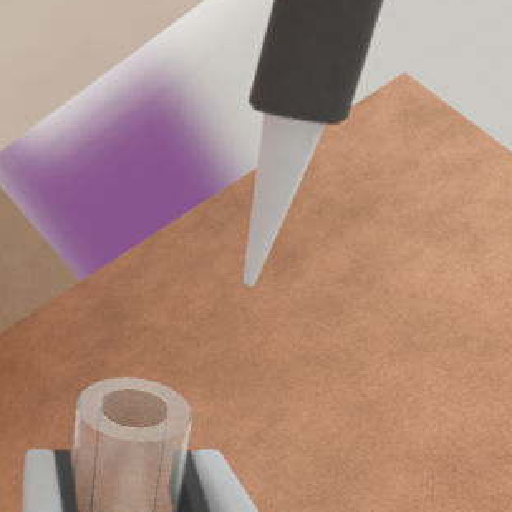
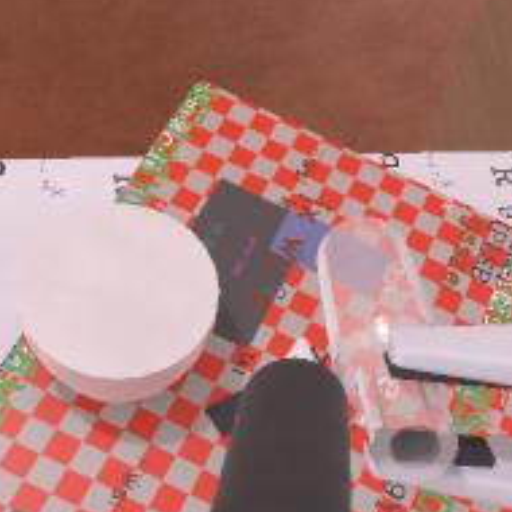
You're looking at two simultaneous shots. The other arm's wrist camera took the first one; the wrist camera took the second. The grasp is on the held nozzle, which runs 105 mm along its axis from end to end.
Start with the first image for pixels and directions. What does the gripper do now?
Tilt the held nozzle's rear end 5° left and 8° to the near side, pivoting on its leading end. Shift the held nozzle 13.6 mm left and 29.7 mm to the near side. Then push it straight in.
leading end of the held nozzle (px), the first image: (248, 283)
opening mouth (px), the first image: (133, 407)
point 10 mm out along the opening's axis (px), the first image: (141, 344)
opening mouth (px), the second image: (415, 447)
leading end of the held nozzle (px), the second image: (302, 342)
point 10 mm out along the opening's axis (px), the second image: (424, 480)
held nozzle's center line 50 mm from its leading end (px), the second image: (284, 492)
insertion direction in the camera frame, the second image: [-0.04, -0.43, 0.90]
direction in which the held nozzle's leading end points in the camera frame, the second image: [0.04, -0.30, 0.95]
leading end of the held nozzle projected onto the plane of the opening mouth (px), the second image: (300, 322)
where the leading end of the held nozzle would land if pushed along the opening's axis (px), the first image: (240, 324)
